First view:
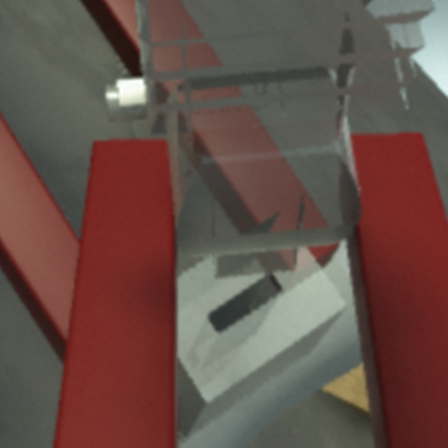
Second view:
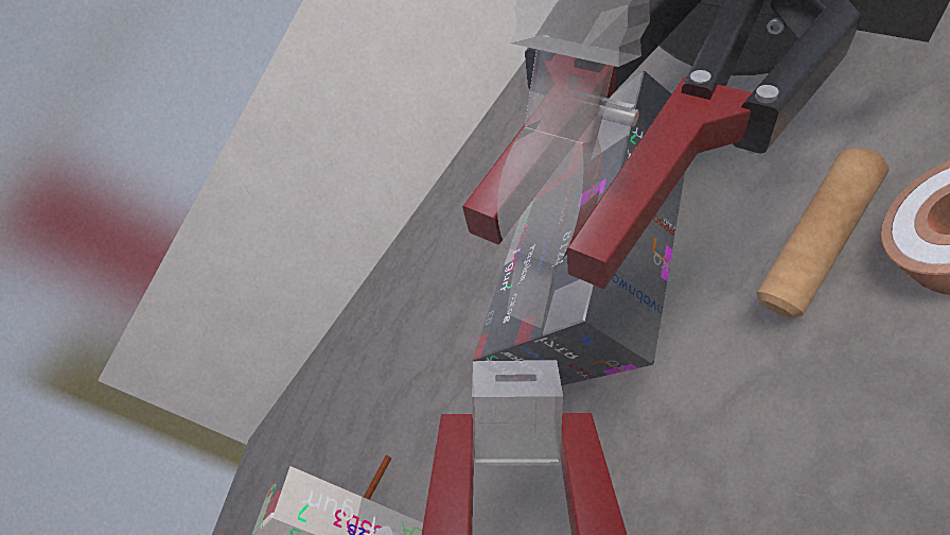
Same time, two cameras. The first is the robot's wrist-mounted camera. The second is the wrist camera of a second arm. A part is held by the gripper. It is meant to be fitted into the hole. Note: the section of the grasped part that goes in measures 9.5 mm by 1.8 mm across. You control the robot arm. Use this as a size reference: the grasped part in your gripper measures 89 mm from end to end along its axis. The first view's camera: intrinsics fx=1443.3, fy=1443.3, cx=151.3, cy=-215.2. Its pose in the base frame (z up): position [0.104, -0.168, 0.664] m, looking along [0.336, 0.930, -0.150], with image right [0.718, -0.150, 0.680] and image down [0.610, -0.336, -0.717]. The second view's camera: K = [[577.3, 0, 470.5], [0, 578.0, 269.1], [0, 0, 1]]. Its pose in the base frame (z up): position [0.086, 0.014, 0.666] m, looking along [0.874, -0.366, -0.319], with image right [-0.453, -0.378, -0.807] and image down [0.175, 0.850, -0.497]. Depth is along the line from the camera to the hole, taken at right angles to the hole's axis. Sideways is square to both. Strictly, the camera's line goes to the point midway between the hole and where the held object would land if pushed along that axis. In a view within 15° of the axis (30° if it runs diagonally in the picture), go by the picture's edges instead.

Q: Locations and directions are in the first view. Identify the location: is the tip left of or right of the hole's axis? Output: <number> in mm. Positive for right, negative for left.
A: -1
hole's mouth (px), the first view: (245, 302)

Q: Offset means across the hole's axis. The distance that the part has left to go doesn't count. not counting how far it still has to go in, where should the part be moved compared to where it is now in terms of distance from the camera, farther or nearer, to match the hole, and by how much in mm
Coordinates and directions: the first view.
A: farther, 2 mm

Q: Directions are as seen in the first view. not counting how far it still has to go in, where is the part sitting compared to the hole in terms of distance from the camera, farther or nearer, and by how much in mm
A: nearer, 2 mm

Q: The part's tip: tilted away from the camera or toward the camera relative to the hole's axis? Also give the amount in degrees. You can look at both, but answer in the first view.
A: away, 5 degrees
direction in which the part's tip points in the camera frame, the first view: [0.04, 0.57, 0.82]
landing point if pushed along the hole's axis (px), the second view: (524, 378)
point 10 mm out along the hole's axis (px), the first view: (258, 279)
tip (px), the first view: (254, 267)
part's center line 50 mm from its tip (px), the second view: (564, 113)
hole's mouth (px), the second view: (516, 377)
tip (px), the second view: (525, 319)
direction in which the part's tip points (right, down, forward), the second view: [-0.10, 0.84, 0.53]

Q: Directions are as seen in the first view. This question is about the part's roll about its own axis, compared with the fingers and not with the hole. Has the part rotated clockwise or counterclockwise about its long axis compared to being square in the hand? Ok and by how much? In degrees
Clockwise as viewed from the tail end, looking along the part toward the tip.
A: counterclockwise, 4 degrees
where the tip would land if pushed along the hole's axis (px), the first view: (231, 310)

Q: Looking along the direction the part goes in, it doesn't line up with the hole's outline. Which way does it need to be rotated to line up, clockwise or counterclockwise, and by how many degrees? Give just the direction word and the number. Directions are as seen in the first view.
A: counterclockwise 29

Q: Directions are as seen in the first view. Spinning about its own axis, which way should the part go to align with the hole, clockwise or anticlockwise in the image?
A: It should go anticlockwise.

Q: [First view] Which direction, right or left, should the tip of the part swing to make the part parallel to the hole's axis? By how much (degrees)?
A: left, 7 degrees

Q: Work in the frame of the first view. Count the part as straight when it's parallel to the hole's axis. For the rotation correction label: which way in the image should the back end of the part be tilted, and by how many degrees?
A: Right, 7°
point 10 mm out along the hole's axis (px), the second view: (516, 345)
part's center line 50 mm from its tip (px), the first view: (264, 99)
